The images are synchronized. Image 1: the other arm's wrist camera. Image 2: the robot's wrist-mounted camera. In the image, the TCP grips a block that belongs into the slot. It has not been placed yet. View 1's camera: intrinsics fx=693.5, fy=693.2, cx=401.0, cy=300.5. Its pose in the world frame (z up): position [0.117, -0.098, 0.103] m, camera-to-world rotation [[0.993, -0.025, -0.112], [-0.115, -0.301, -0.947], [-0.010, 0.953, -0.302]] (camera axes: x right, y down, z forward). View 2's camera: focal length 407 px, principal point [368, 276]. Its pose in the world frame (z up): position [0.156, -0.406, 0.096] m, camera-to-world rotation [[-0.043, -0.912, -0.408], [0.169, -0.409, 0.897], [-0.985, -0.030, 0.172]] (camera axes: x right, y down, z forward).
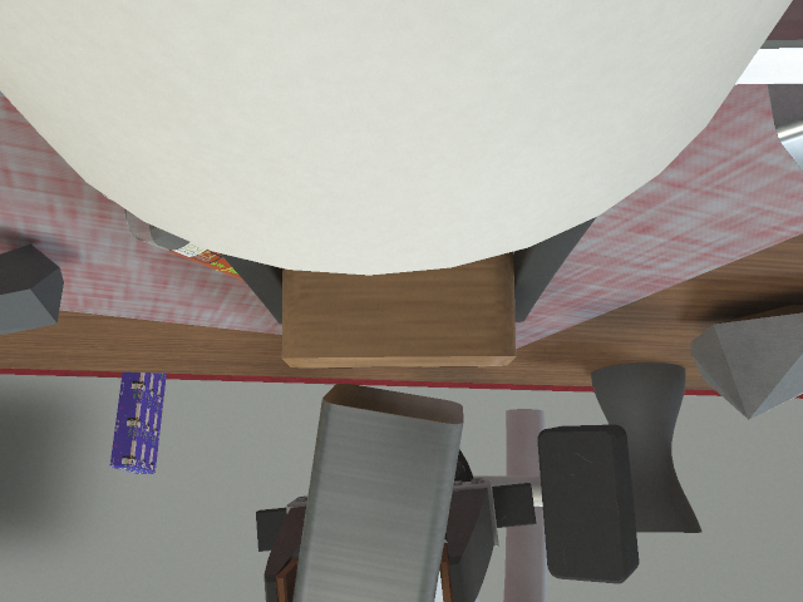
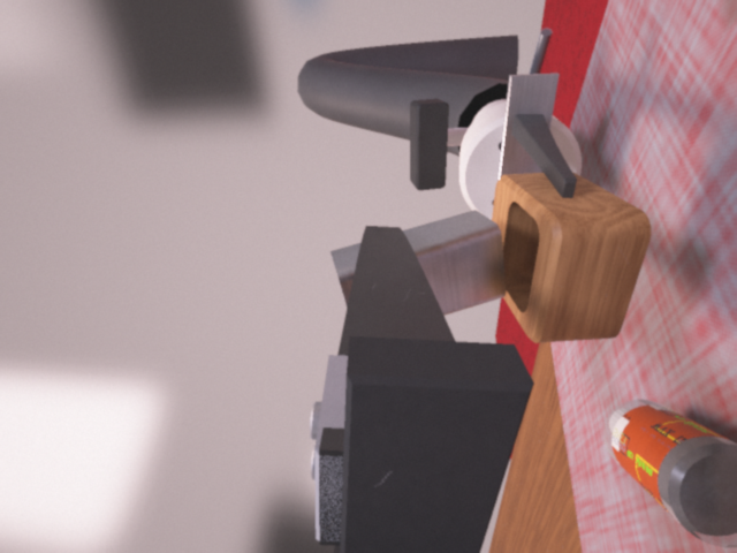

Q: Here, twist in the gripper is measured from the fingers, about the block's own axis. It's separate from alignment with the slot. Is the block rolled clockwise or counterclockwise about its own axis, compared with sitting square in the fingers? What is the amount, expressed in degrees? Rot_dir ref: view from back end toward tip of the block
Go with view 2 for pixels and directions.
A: 3° counterclockwise

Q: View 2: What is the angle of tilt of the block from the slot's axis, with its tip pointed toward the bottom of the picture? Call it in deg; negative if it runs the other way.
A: -13

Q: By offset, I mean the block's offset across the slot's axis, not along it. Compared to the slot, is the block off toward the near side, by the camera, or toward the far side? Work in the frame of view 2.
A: Toward the far side, 8.2 mm.

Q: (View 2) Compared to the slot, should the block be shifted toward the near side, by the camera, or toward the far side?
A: Toward the near side, 8.2 mm.

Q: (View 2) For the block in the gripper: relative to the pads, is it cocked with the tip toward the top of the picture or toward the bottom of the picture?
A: up

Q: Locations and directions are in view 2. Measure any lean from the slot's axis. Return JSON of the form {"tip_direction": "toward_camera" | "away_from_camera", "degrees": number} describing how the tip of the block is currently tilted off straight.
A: {"tip_direction": "away_from_camera", "degrees": 4}

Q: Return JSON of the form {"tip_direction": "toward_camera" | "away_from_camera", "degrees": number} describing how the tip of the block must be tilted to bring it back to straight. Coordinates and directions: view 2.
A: {"tip_direction": "toward_camera", "degrees": 4}

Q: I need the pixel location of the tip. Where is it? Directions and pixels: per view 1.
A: [395, 402]

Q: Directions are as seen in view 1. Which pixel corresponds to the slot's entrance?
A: [404, 367]

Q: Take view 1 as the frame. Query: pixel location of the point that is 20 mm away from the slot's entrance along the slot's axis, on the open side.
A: [405, 452]

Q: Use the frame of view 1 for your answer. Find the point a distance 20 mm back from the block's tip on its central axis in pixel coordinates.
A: [382, 487]

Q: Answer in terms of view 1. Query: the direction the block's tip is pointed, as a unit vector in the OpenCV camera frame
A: [0.15, -0.99, -0.07]

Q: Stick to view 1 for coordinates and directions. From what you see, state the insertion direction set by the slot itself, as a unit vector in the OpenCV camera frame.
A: [-0.01, -1.00, 0.10]

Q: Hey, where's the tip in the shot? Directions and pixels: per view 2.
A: [489, 253]

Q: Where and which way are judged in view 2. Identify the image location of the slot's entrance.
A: [517, 256]

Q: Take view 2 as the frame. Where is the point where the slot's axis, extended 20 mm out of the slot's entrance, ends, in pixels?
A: [463, 259]

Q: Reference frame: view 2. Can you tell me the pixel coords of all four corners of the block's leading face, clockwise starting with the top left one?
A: [472, 207], [501, 226], [506, 301], [479, 274]

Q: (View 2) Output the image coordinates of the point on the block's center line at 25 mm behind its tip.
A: [427, 271]

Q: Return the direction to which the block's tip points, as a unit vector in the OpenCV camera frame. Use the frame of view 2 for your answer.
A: [0.96, -0.28, 0.08]

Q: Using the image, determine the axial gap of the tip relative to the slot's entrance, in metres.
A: 0.0079

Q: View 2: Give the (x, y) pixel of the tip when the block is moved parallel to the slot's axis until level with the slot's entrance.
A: [509, 251]

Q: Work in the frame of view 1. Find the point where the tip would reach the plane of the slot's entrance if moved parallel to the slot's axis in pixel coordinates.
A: [395, 367]

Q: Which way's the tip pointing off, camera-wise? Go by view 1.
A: Toward the camera.

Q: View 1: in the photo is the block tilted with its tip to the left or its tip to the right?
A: right

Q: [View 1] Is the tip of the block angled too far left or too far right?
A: Too far right

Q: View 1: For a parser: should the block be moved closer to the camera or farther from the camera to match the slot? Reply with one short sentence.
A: It should be moved farther from the camera.

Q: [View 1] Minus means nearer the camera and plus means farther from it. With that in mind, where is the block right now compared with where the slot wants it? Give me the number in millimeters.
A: -8.1 mm
